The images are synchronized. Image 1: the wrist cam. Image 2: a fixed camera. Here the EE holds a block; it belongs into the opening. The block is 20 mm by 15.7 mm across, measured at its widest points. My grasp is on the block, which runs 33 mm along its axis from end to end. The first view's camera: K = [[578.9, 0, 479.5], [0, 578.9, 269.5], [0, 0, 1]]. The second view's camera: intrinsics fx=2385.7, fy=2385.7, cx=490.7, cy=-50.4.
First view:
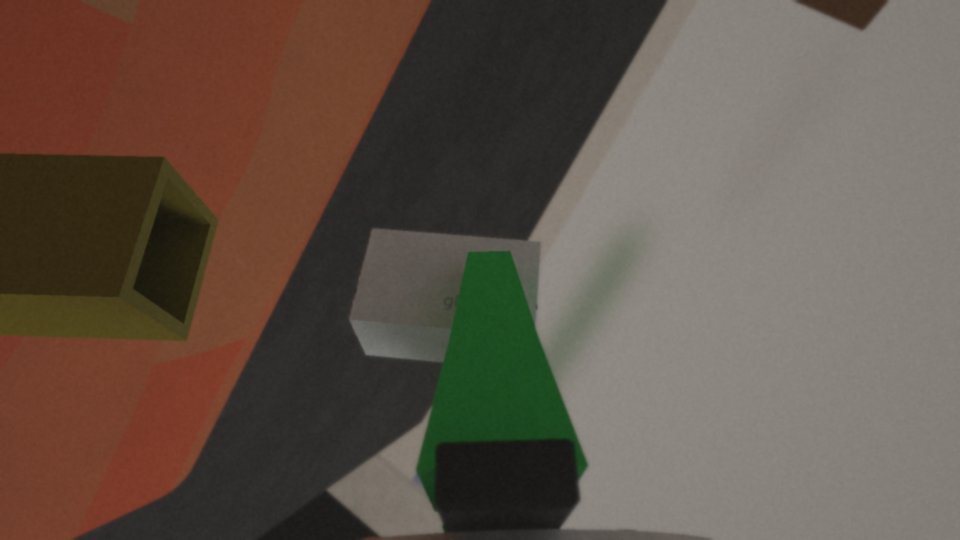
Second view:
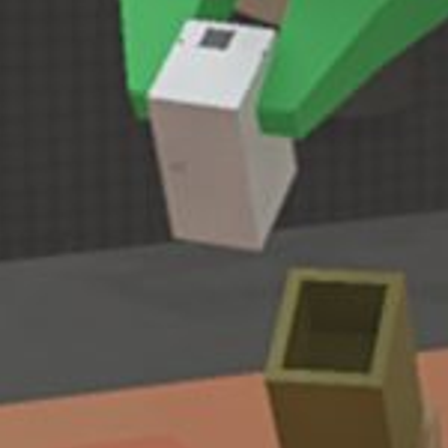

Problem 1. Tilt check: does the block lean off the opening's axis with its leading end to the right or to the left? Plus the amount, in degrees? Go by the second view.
left, 2°
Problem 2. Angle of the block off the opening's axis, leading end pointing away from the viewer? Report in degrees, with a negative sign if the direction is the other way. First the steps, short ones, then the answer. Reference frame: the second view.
If it were straight, the block would be seen about 42° from end-on
It's seen about 46° from end-on
Its rear end leans 46 - 42 = 4° away from the viewer, so its leading end points toward the viewer
So: -4
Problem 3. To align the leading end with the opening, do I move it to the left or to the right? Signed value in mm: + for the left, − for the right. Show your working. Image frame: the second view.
Leading end at (235, 204), opening at (335, 325)
Gap along the axis ≈ 31.9 mm
Pushed straight in, it lands at (260, 318)
Its miss has a component of 71.5 px to the left
Scale that way ≈ 5.47 px/mm
Offset = 71.5 / 5.47 = 13.1 mm
So: -13.1
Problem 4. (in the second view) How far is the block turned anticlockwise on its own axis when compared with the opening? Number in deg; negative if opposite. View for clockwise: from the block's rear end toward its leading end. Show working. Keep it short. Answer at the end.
Across its leading end, its midline runs from (193, 198) to (278, 210)
Matched to the opening, that would run from (192, 202) to (279, 207)
So it's rolled about 7° clockwise
So: -7
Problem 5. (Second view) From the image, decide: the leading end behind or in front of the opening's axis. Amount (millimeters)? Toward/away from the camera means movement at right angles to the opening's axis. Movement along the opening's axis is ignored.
behind, 5.4 mm
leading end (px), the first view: (368, 292)
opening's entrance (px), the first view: (176, 252)
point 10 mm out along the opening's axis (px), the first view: (231, 254)
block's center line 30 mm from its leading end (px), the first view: (519, 305)
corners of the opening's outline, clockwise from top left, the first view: (167, 177), (210, 224), (183, 324), (132, 288)
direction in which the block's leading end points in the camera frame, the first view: [-0.99, -0.08, 0.08]
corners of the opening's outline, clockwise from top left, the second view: (301, 279), (388, 283), (370, 374), (280, 369)
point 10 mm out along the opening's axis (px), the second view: (328, 291)
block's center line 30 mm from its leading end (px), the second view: (214, 77)
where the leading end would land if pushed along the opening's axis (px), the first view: (210, 287)
